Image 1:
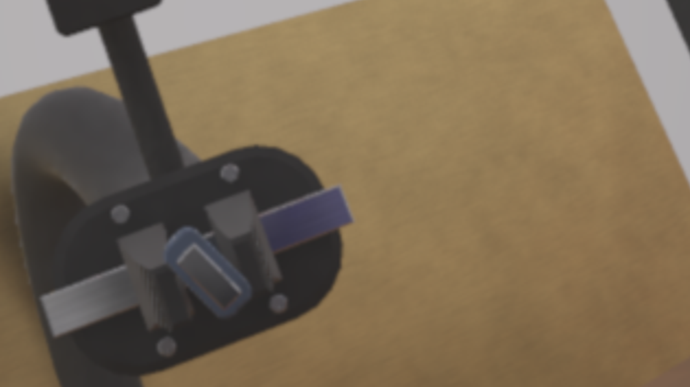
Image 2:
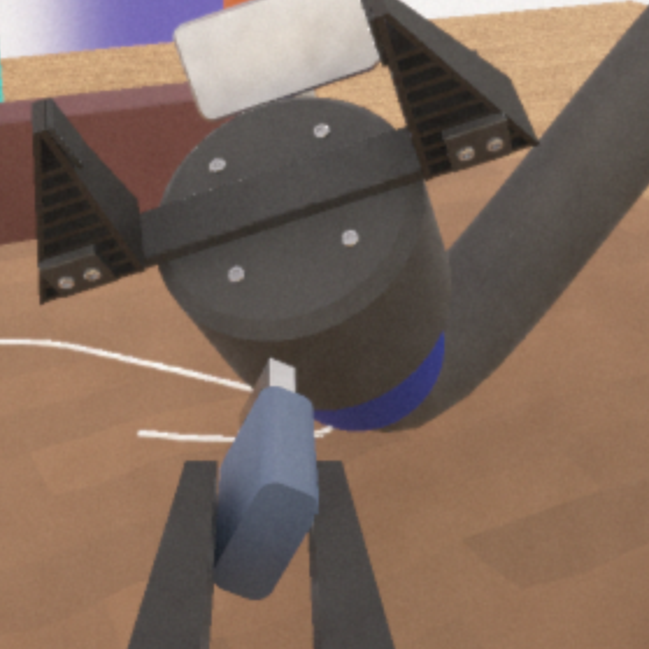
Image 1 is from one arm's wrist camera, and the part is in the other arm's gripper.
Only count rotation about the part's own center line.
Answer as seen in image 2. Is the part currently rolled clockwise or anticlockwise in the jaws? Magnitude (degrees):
25.0 degrees clockwise
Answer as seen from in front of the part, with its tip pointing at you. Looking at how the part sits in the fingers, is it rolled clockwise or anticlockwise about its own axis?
anticlockwise
